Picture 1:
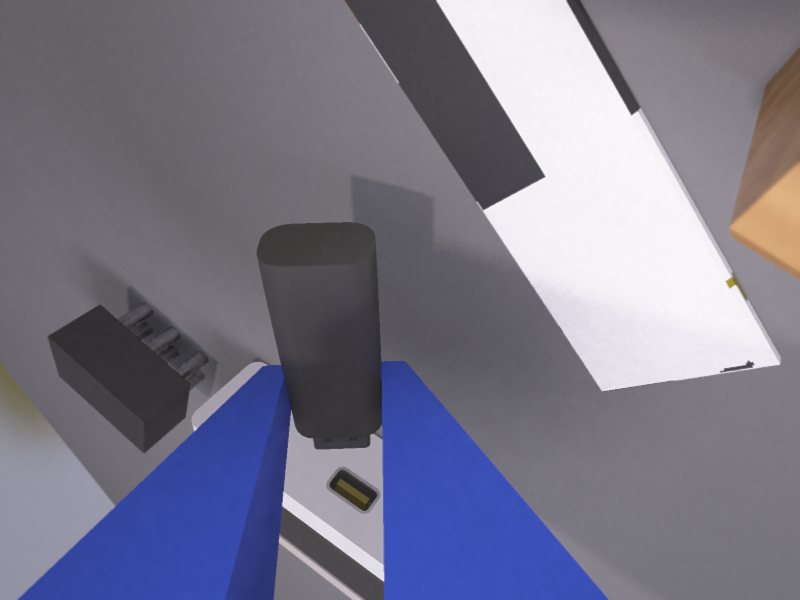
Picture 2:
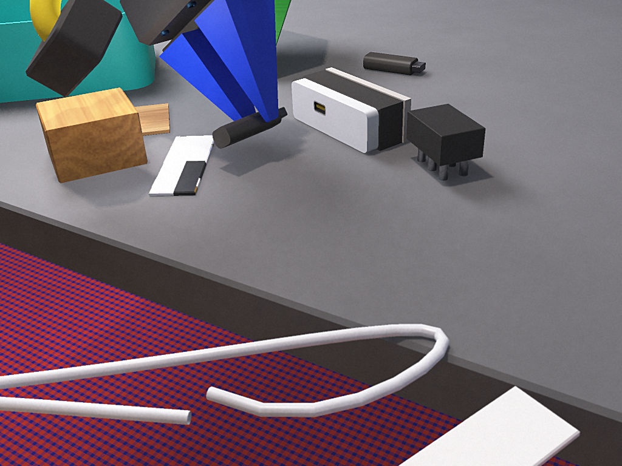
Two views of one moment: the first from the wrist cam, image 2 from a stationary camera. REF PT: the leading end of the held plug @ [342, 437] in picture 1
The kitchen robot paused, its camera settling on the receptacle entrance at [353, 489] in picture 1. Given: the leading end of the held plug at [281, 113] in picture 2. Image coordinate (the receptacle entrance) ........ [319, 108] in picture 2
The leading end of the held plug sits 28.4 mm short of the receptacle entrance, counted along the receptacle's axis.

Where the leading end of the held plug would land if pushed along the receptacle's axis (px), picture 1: [335, 502]
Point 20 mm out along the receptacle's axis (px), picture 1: [360, 446]
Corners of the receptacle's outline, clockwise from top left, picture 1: [341, 467], [379, 493], [365, 513], [327, 485]

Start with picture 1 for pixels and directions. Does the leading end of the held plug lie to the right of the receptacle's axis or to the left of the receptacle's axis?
Left

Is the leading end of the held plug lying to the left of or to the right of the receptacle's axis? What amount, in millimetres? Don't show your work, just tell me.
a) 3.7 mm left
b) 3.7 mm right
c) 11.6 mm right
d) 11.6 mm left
a
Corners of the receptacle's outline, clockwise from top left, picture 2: [314, 101], [325, 106], [325, 115], [314, 109]
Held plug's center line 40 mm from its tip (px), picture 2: [227, 135]

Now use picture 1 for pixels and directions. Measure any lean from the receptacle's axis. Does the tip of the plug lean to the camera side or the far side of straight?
It leans to the camera side, by 4°.

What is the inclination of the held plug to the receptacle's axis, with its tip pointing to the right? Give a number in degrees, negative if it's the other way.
8

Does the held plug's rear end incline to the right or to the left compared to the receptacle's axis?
Left
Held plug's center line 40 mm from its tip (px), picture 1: [320, 268]

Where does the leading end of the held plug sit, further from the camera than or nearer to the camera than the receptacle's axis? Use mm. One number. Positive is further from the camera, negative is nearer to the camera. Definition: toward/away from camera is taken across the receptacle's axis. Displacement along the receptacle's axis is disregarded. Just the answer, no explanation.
-3.4
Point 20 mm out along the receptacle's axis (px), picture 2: [292, 116]
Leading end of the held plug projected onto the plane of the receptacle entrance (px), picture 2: [321, 101]

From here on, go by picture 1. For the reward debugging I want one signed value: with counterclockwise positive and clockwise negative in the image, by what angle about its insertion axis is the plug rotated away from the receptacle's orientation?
34°

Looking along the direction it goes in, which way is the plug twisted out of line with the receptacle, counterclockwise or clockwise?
It's twisted 34° counterclockwise out of line.

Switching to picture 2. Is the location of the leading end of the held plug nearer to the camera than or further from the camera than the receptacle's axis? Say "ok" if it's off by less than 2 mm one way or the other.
Nearer

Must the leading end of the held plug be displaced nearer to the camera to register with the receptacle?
No
